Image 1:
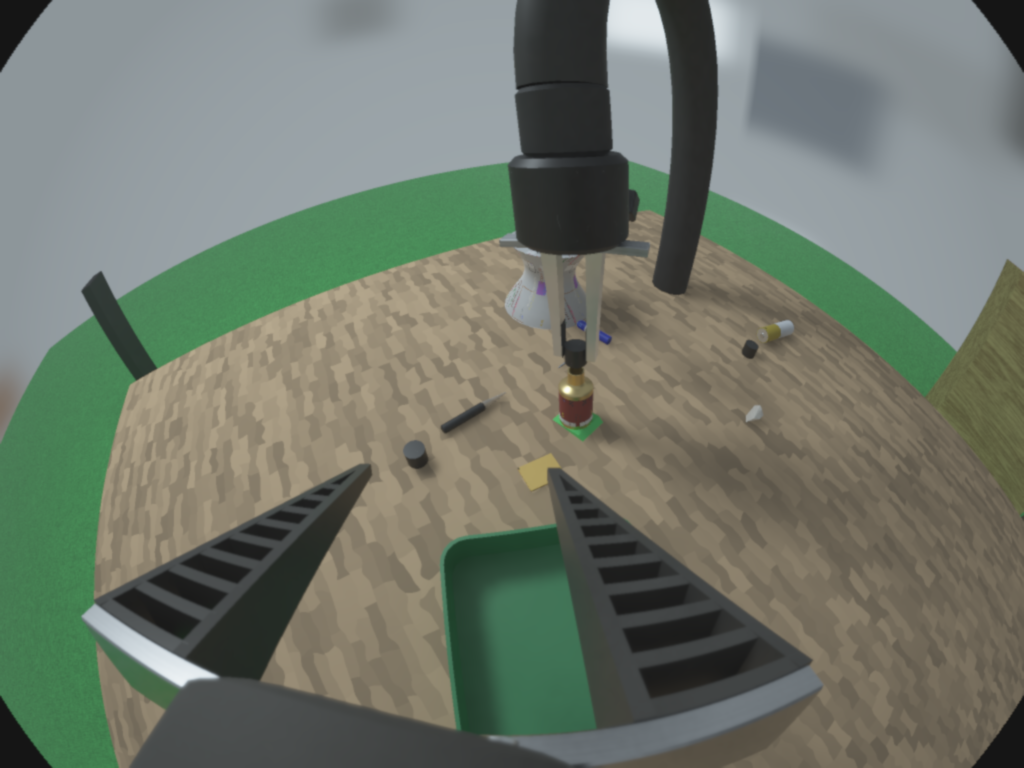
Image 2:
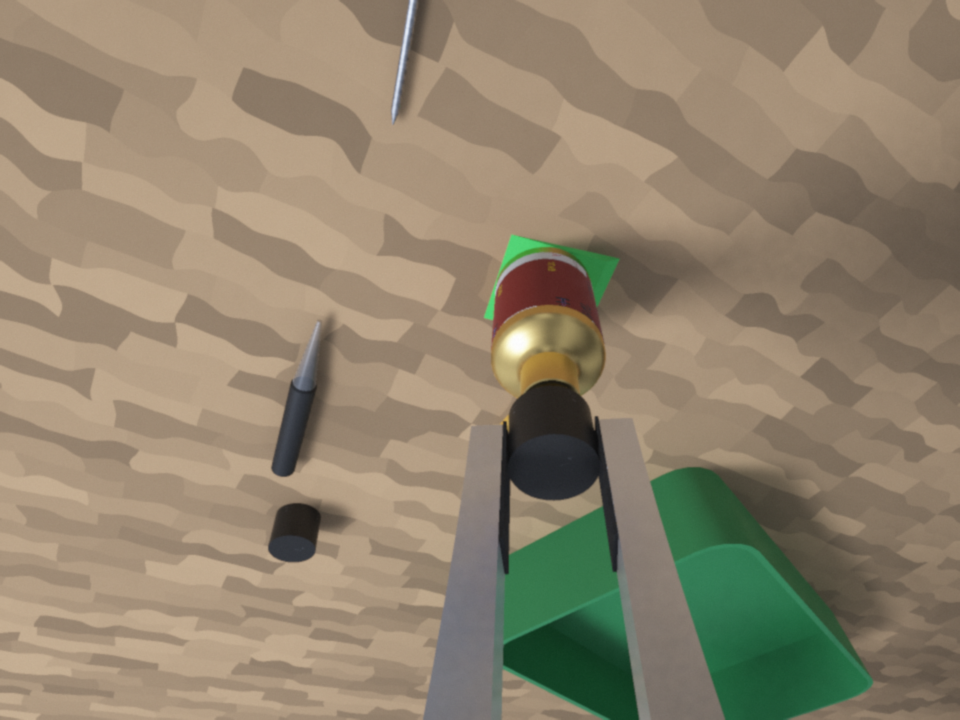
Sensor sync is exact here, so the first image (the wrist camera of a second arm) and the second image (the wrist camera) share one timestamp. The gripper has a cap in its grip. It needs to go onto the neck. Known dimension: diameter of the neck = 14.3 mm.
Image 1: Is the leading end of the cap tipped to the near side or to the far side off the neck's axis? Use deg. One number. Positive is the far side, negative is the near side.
-1
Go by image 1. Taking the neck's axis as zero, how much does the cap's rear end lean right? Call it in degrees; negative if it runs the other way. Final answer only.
1
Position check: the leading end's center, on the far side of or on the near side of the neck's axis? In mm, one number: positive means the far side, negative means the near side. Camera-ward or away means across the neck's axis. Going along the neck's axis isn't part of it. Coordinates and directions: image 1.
2
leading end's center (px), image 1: (575, 361)
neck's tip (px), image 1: (575, 370)
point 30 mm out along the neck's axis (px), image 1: (575, 339)
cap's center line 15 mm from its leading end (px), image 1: (576, 346)
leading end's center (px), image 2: (549, 418)
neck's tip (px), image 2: (550, 402)
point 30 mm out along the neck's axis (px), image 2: (557, 501)
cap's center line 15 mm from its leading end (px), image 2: (553, 465)
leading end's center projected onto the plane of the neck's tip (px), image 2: (548, 397)
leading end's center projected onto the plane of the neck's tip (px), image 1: (575, 368)
